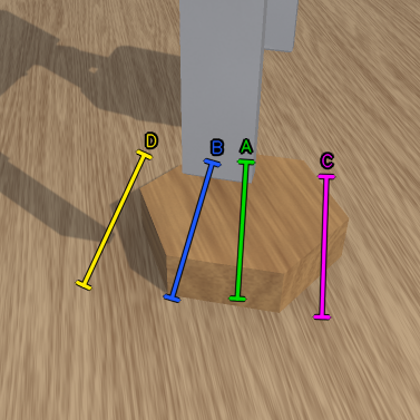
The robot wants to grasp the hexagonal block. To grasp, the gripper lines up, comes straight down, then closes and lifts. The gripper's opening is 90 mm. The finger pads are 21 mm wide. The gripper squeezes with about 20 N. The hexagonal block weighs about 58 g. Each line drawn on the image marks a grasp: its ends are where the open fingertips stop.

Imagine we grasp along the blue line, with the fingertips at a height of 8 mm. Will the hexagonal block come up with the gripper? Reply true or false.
true
